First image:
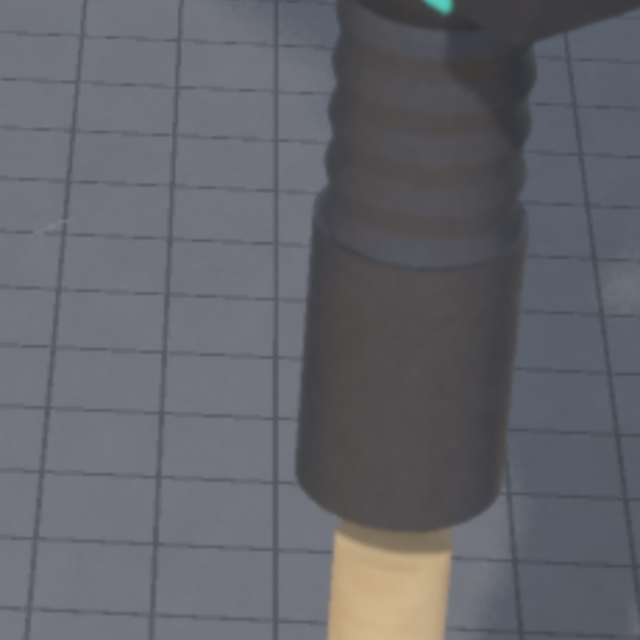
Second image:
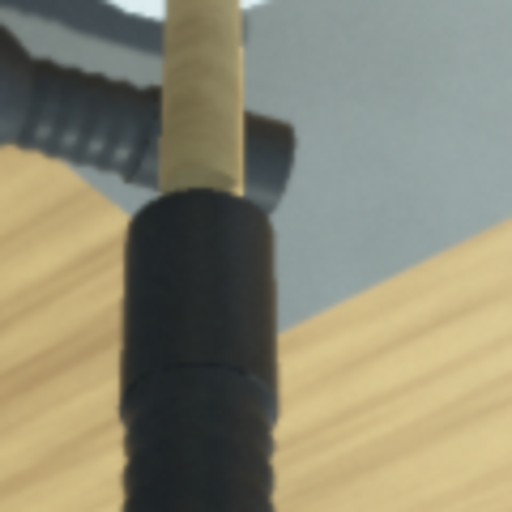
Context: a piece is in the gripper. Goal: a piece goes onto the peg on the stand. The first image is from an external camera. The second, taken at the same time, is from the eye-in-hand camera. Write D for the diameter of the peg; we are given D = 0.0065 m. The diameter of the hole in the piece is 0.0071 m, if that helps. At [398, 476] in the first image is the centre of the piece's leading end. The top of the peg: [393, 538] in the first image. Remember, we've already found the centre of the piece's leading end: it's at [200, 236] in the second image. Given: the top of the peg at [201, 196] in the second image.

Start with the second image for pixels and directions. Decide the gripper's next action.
It's lined up and straight, so guide it straight on.
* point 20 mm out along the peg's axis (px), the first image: [419, 229]
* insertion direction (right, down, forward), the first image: [-0.04, 0.86, 0.51]
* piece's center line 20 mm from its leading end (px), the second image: [198, 449]
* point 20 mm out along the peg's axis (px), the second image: [199, 402]
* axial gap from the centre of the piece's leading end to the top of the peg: 4.1 mm
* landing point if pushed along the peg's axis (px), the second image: [200, 197]
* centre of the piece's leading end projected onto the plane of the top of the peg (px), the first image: [392, 538]
